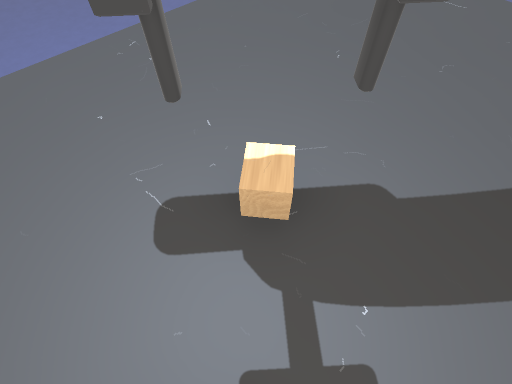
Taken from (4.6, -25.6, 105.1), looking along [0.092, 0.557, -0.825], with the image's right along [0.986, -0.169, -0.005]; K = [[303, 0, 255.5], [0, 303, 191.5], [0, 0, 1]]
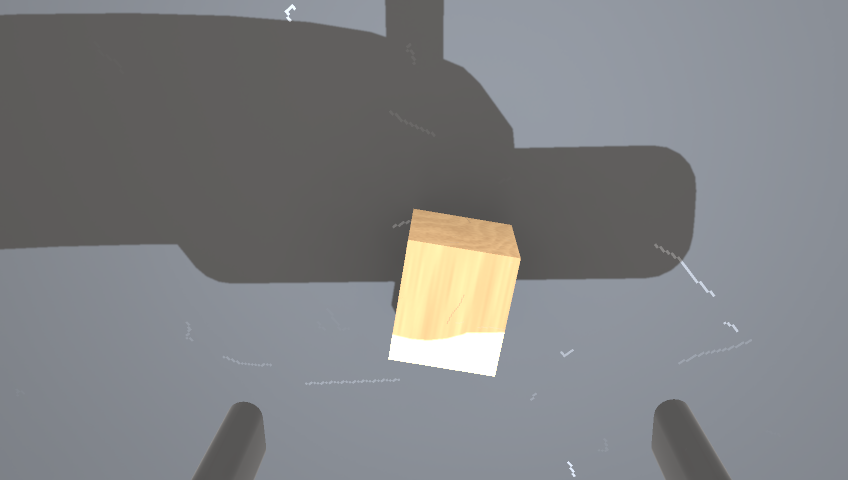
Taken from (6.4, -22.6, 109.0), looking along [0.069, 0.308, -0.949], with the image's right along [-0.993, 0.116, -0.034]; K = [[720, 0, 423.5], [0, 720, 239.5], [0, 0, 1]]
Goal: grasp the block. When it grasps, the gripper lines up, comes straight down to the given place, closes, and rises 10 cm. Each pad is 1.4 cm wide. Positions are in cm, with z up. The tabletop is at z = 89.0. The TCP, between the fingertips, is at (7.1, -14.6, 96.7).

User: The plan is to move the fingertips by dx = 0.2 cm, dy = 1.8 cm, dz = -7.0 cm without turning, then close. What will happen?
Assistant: It slips out as the fingers close.
